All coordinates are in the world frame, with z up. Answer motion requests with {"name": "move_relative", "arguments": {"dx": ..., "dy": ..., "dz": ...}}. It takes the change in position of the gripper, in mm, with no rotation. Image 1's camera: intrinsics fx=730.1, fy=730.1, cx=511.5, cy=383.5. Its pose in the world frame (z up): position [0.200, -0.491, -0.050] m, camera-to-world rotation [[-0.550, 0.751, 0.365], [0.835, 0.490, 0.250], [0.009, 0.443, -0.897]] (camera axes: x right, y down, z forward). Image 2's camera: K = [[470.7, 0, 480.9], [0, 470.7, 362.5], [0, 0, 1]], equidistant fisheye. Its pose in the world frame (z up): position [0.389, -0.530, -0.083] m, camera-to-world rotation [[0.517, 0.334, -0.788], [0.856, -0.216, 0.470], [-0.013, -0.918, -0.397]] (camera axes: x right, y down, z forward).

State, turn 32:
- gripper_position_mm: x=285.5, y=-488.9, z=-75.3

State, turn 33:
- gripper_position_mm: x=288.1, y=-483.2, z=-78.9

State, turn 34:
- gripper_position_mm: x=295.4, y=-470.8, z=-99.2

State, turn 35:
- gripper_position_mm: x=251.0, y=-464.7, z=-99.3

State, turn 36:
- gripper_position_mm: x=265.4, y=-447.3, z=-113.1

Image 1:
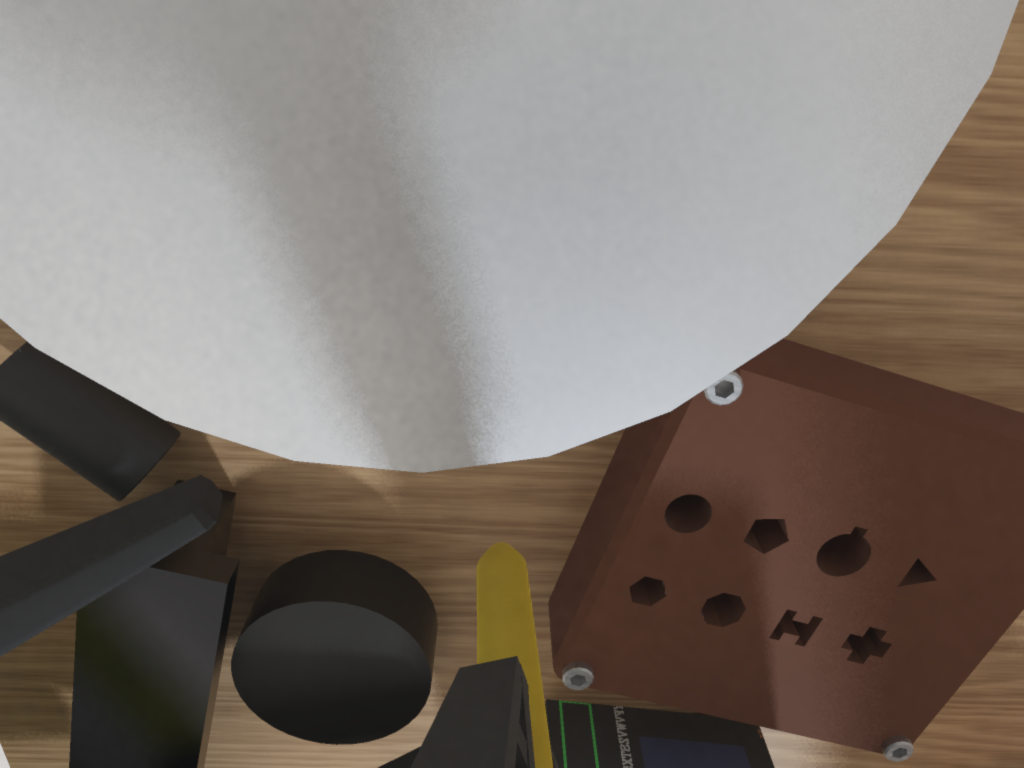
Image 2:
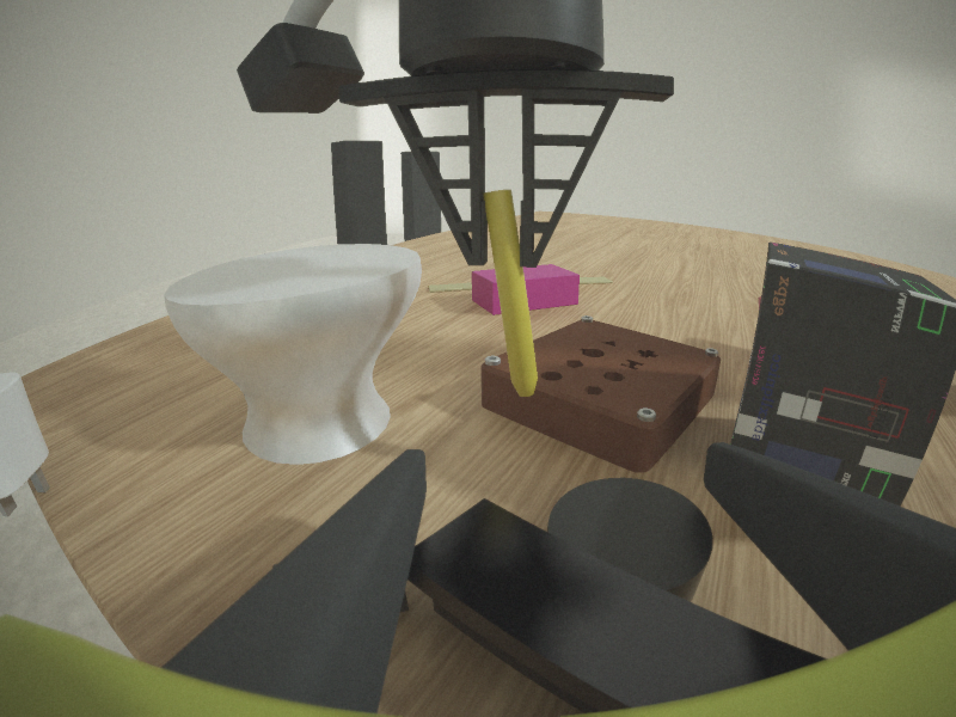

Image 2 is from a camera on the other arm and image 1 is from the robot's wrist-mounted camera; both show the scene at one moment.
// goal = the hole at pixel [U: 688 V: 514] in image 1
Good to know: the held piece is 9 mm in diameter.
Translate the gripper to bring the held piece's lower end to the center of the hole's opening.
{"name": "move_relative", "arguments": {"dx": -21.9, "dy": 29.3, "dz": -9.1}}
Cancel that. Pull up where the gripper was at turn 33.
x=288.1, y=-483.2, z=-78.9
